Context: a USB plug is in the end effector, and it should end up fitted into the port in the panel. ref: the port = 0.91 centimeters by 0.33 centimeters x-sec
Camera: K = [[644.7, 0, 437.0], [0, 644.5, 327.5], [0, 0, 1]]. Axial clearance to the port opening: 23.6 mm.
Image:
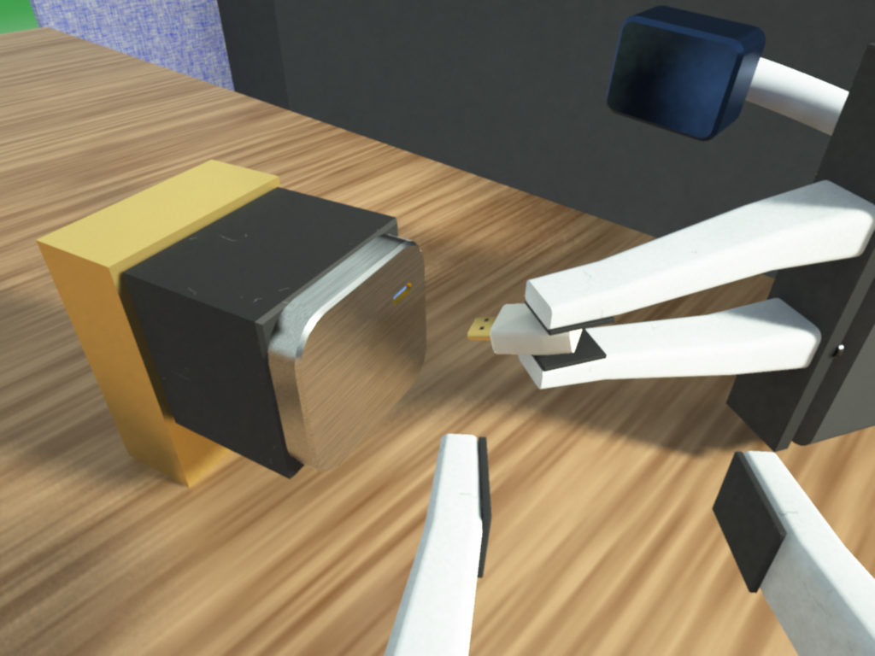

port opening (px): [402, 293]
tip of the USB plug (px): [472, 328]
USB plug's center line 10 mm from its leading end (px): [511, 328]
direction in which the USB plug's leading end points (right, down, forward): [-0.90, 0.00, 0.43]
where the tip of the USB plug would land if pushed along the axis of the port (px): [392, 302]
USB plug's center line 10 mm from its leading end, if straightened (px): [509, 340]
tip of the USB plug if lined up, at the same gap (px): [481, 318]
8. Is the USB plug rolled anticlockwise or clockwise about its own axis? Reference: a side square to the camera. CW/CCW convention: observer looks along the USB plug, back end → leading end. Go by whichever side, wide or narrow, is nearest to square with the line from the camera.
anticlockwise
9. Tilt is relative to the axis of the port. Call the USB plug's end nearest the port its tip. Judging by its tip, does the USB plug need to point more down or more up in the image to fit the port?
up
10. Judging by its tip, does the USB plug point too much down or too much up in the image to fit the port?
down
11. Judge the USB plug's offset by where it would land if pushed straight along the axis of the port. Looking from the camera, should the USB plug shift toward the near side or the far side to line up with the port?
Far side
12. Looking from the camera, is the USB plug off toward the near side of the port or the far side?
Near side
